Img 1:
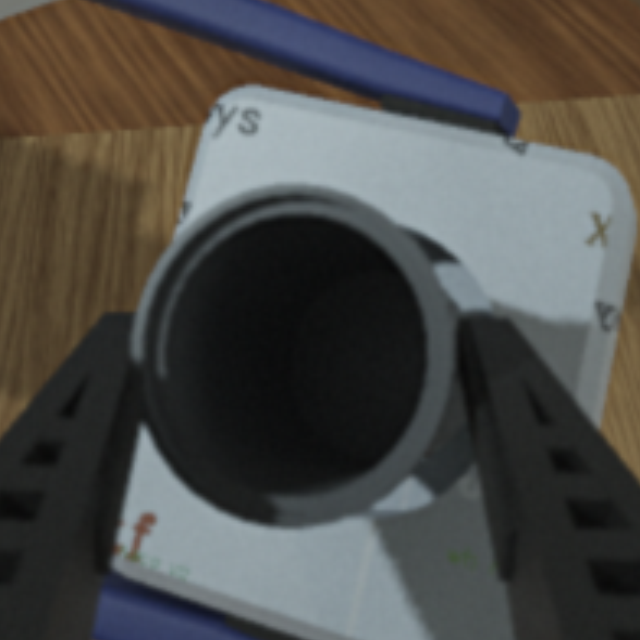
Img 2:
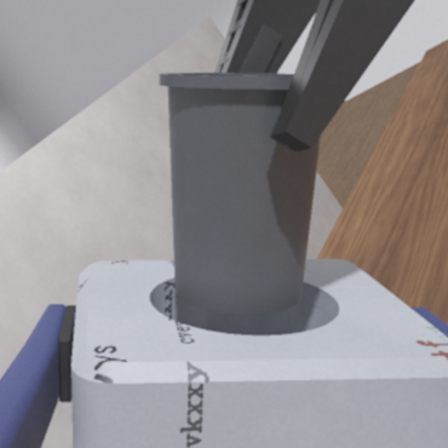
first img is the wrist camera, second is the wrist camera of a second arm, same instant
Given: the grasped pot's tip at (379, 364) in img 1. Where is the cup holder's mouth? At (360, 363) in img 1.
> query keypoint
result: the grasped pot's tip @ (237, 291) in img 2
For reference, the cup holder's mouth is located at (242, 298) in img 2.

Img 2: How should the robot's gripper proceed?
It's lined up and straight, so push it straight in.
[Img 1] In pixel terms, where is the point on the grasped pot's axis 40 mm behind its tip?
(287, 349)
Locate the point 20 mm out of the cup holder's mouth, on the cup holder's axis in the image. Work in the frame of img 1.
(317, 357)
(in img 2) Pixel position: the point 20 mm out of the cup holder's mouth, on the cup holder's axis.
(247, 193)
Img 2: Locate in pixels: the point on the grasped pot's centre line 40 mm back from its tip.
(246, 75)
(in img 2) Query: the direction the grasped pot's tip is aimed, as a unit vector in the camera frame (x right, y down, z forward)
[-0.01, 0.98, 0.21]
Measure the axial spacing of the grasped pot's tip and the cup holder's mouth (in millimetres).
0.7 mm
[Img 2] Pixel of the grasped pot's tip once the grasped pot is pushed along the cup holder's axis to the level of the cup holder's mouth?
(237, 294)
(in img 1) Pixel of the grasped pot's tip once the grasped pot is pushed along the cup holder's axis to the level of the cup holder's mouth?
(380, 364)
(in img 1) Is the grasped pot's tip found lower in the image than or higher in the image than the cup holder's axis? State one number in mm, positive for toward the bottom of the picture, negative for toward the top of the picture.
+0.1
